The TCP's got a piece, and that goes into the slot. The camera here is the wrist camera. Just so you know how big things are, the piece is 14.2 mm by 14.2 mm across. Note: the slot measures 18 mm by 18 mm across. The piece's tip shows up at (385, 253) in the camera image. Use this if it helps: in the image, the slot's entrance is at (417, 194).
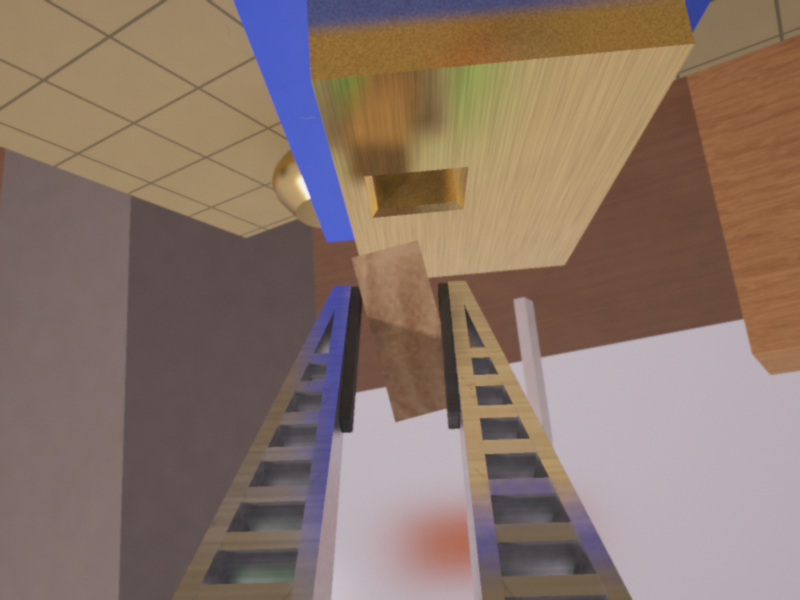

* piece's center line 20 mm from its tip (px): (409, 342)
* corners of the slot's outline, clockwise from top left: (372, 179), (461, 170), (457, 207), (378, 214)
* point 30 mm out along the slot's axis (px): (430, 329)
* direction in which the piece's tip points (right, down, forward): [-0.26, -0.96, 0.07]
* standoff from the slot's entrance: 10.8 mm
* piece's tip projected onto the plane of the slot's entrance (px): (381, 208)
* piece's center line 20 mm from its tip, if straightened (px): (393, 343)

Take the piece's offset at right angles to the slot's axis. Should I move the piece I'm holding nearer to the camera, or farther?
I should move it nearer.

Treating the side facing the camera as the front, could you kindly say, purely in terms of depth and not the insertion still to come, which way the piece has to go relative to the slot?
Toward the front

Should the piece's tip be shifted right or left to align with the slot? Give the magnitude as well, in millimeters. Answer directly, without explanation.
8.0 mm right

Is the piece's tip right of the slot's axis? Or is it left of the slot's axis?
left

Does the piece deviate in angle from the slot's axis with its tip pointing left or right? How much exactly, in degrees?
10° left

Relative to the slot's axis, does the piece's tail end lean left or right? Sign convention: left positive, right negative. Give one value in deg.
-10

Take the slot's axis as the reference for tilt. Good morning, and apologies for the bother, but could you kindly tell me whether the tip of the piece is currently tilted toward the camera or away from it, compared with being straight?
Toward

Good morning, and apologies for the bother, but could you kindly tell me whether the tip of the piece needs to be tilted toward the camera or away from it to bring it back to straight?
Away

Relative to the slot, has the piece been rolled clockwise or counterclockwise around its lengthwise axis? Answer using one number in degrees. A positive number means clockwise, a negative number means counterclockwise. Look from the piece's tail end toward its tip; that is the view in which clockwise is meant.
0
